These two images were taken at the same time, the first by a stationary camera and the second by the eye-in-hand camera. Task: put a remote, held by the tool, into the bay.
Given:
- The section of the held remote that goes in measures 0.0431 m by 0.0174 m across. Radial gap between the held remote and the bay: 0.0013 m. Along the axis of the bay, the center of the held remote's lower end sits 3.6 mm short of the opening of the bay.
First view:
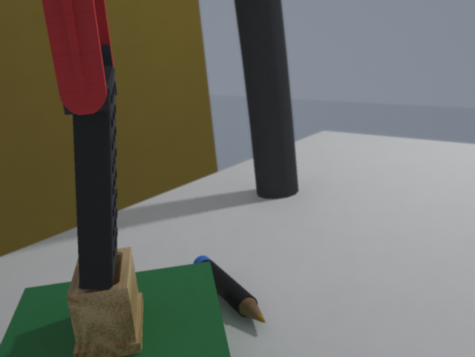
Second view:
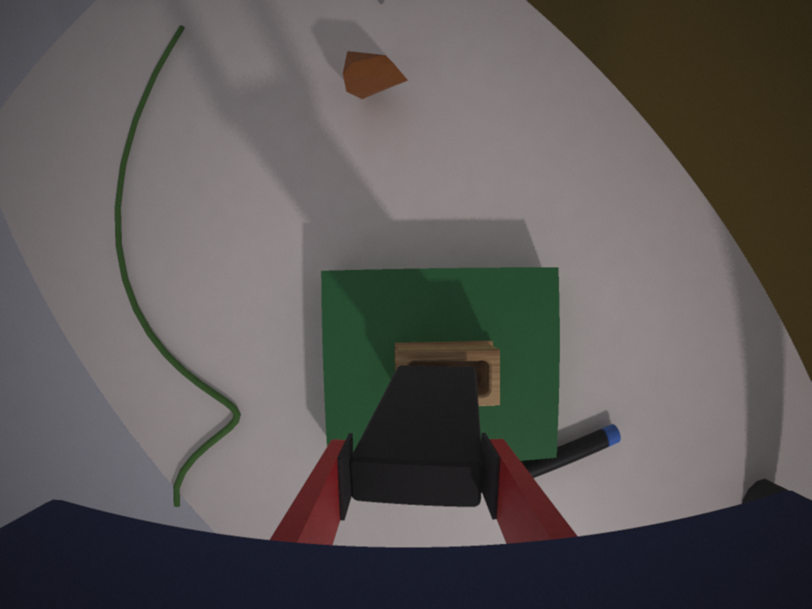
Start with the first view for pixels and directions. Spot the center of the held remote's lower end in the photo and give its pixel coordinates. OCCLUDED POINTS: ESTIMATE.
(99, 269)
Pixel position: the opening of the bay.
(101, 269)
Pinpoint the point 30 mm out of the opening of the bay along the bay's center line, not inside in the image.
(92, 220)
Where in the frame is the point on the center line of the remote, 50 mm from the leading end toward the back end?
(97, 186)
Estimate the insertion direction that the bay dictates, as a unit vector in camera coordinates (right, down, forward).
[0.10, 0.95, 0.29]
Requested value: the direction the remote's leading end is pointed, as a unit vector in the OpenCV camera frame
[-0.06, 0.92, 0.38]
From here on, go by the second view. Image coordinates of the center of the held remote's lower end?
(436, 380)
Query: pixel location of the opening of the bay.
(449, 379)
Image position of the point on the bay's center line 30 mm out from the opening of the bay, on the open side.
(454, 389)
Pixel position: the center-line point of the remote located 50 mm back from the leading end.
(429, 415)
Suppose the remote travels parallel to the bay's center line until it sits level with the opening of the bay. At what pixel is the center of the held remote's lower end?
(435, 379)
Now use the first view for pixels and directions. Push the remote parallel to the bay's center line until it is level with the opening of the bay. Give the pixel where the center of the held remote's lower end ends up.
(100, 275)
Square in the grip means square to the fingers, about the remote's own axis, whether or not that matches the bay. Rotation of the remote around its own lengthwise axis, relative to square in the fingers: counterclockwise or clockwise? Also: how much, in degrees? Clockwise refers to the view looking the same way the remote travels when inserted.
counterclockwise, 1 deg
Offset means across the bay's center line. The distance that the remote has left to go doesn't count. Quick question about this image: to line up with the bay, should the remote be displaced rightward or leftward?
It should be displaced rightward.
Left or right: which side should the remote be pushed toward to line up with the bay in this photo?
right
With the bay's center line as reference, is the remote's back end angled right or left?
right
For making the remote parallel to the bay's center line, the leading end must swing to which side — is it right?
yes
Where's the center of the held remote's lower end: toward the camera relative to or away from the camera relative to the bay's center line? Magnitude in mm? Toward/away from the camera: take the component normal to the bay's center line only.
toward, 7 mm
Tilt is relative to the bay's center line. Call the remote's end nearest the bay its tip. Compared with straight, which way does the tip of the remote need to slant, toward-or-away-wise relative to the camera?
Toward the camera
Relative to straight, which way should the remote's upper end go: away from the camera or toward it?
Its upper end should go away from the camera.
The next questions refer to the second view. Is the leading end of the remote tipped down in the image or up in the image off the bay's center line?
up
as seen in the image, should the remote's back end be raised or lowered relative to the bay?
it should be raised.
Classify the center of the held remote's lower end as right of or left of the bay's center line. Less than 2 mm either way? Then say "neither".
left
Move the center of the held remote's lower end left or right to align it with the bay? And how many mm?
right, 7 mm
